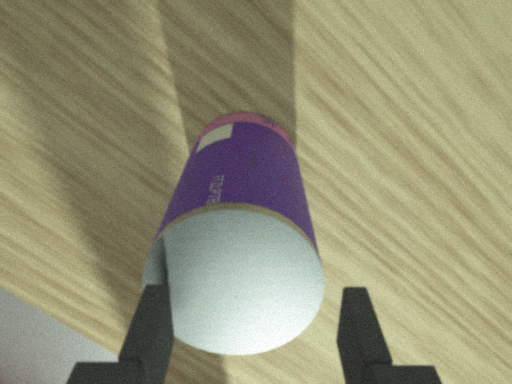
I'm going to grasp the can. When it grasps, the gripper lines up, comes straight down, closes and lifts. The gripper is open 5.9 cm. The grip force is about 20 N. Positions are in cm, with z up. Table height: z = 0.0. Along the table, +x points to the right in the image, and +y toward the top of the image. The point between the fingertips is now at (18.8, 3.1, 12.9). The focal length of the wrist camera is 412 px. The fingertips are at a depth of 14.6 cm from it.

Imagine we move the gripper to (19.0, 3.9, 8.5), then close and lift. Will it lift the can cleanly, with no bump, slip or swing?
No.
